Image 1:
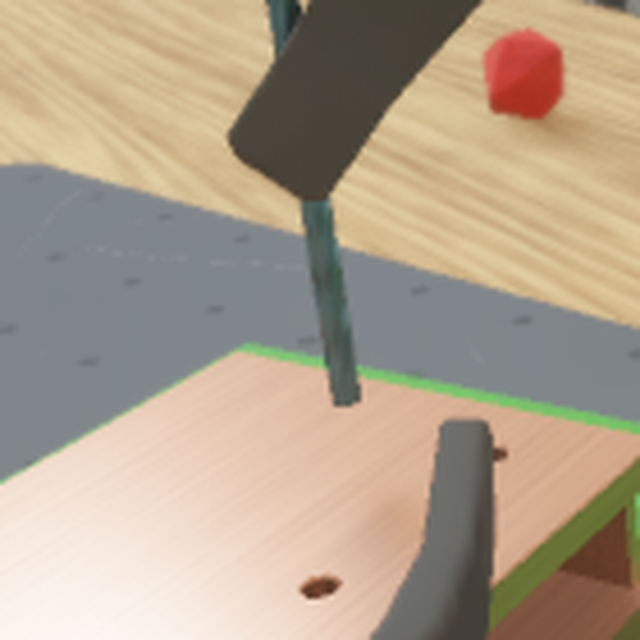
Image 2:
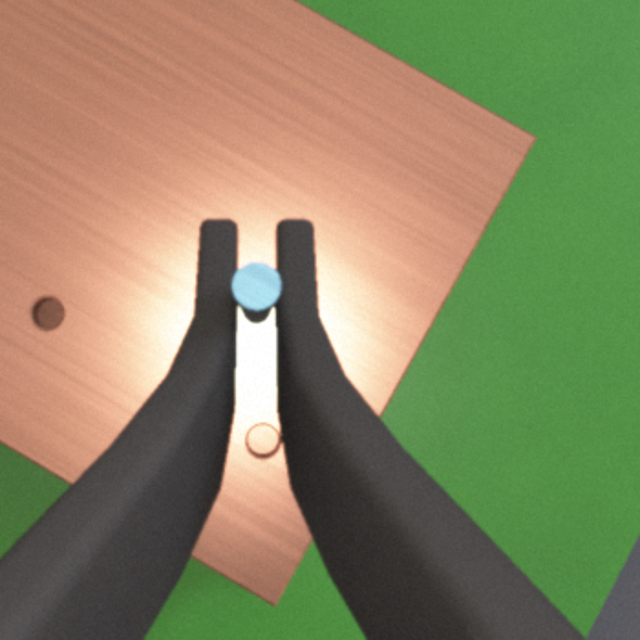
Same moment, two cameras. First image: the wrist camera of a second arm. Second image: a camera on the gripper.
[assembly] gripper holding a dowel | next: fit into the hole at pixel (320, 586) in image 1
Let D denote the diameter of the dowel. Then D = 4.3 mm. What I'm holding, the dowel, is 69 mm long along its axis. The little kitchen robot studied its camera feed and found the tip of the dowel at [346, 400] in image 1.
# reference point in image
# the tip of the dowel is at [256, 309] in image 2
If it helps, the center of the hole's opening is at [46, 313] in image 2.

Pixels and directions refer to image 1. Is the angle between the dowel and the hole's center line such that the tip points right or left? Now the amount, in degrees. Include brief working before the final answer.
Tip at [346, 400]
50 mm back along its center line: [291, 51]
If it were straight, that would be at [291, 51]
The difference has a component of 0.0 px right
At about 7.92 px/mm, that's 0.0 / 7.92 = 0.0 mm
Its back end leans asin(0.0 / 50) = 0° that way
Answer: 0 degrees

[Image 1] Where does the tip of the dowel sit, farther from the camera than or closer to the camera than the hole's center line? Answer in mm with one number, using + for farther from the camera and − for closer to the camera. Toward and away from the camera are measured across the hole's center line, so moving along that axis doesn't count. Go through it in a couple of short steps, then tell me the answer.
Tip at [346, 400], hole at [320, 586]
Gap along the axis ≈ 10.5 mm
Pushed straight in, it lands at [357, 465]
Its miss has a component of 112.1 px farther from the camera
Scale that way ≈ 3.61 px/mm
Offset = 112.1 / 3.61 = 31.1 mm
Answer: 31.1
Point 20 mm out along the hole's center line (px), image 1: [295, 446]
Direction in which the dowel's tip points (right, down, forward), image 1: [0.07, 0.90, 0.42]
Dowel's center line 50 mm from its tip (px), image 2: [256, 294]
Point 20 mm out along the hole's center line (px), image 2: [21, 309]
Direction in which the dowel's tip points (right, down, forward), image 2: [-0.03, 0.14, 0.99]
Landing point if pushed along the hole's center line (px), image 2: [256, 311]
